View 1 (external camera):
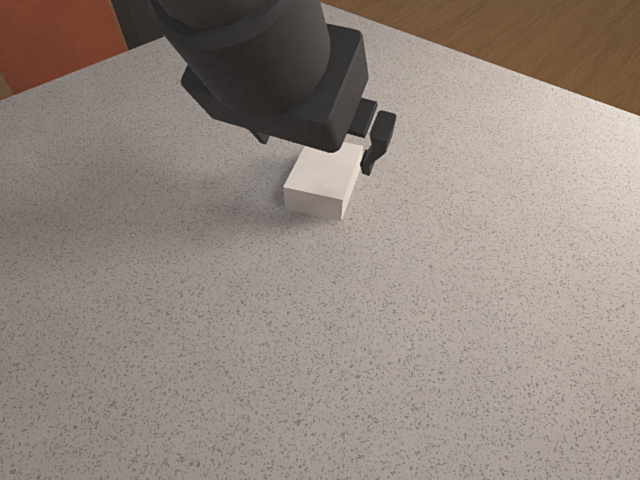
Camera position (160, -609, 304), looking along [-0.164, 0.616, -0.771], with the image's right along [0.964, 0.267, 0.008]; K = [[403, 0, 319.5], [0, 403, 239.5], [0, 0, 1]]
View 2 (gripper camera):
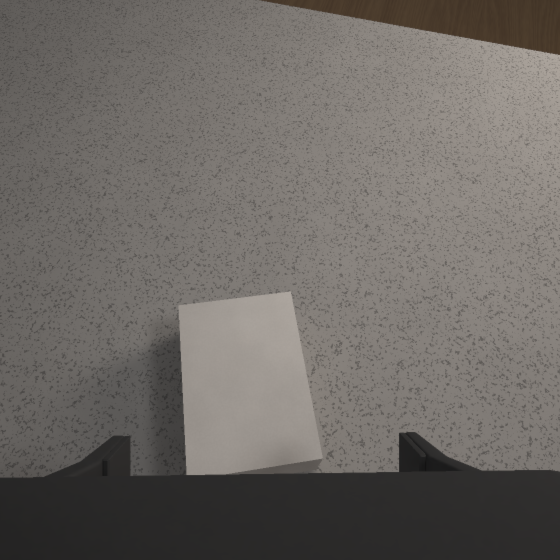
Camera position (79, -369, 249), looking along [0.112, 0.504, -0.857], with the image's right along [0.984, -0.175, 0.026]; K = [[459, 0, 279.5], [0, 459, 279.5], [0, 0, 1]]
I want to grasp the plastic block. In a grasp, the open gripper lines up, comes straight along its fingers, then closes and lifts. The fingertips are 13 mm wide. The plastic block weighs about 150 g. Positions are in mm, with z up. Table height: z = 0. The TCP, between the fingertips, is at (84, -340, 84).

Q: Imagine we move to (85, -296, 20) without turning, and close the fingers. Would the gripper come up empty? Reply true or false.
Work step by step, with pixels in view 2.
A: Open fingertips: (163, 387) and (342, 386)
Their height above the table: 20 mm
Way in: clear.
The fingers overlap it by 16 mm from their tips.
Width at the pads: 63 mm
Once gripped, the pads press on it about 10° from head-on.
Weight: about 150 g
Center of mass: (245, 385)
The pads can hold that.
Answer: false

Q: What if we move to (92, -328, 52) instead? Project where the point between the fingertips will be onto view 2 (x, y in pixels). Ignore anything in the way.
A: (280, 435)

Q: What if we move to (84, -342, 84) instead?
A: (267, 460)
